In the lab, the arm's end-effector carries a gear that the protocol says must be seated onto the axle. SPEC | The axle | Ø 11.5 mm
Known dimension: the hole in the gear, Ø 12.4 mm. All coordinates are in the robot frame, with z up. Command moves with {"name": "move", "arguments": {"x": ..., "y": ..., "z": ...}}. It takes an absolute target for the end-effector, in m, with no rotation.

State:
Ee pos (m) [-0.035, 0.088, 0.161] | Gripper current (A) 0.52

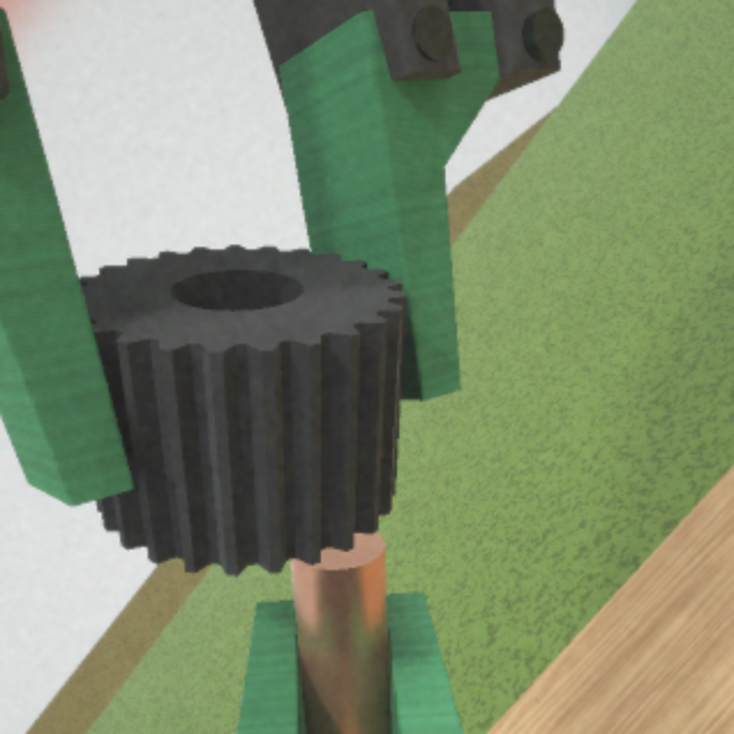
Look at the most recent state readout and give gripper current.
0.52 A

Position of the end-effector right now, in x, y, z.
[-0.035, 0.088, 0.161]
